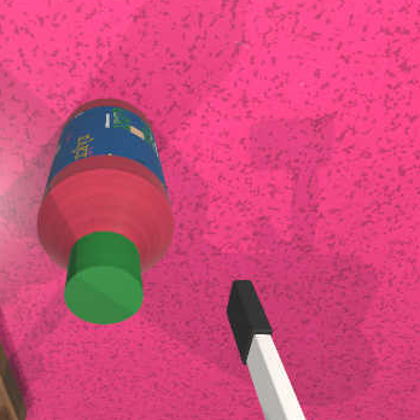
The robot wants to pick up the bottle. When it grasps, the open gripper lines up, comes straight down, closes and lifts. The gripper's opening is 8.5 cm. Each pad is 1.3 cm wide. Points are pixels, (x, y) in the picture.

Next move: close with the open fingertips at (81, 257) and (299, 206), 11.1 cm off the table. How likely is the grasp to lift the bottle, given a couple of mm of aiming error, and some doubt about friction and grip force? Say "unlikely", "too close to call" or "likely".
unlikely
